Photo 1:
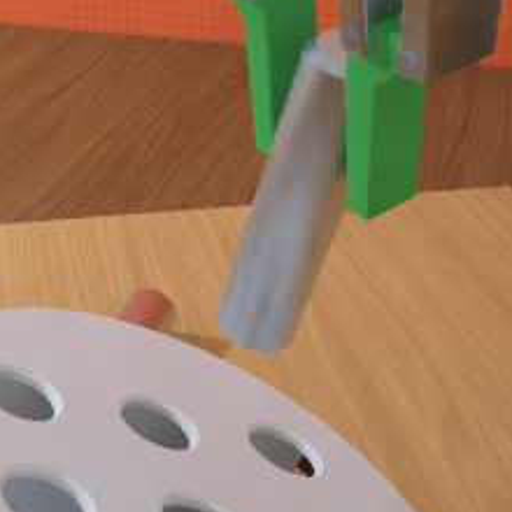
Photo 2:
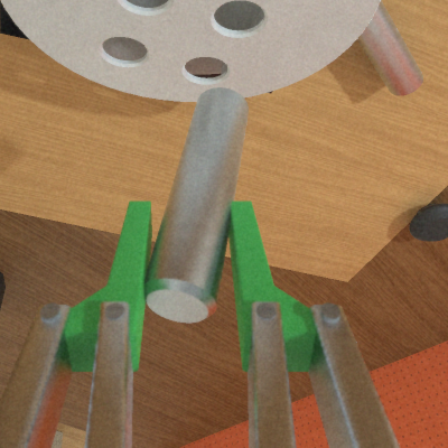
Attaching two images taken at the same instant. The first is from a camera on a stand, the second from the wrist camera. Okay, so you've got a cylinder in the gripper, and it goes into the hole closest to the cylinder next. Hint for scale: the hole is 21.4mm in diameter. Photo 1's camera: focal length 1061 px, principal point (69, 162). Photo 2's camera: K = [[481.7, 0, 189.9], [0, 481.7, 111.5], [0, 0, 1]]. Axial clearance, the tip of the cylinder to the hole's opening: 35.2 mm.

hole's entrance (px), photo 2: (239, 20)
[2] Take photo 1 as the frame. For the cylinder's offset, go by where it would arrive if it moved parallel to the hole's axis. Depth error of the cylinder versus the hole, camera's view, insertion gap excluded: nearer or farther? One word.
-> farther
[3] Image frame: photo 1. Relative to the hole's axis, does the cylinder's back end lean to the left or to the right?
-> left
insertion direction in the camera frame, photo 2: [0.04, -0.87, 0.50]
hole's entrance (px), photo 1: (158, 421)
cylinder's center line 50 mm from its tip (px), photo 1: (307, 180)
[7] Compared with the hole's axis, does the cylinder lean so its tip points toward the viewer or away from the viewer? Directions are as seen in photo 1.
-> away
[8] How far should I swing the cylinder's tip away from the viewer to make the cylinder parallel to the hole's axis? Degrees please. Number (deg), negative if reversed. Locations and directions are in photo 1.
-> -20
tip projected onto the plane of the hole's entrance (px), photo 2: (223, 36)
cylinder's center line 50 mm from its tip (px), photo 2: (200, 202)
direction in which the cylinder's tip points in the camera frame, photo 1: [-0.15, 0.79, 0.60]
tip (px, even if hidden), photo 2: (223, 105)
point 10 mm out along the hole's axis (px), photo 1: (173, 391)
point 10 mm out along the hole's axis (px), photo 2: (239, 39)
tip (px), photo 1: (253, 327)
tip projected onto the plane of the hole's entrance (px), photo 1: (200, 434)
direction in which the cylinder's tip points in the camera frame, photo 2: [0.20, -0.64, 0.74]
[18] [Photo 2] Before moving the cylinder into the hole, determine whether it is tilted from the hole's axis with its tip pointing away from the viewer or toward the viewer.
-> away
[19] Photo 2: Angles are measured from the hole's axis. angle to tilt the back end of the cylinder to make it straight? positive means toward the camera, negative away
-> -20°
